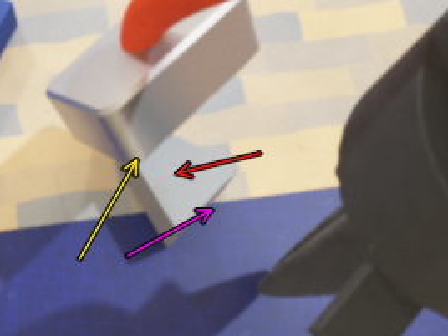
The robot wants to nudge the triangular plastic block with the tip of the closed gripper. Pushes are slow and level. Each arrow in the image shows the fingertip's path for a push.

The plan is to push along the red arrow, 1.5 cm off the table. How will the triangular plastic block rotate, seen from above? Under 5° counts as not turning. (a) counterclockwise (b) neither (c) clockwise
c
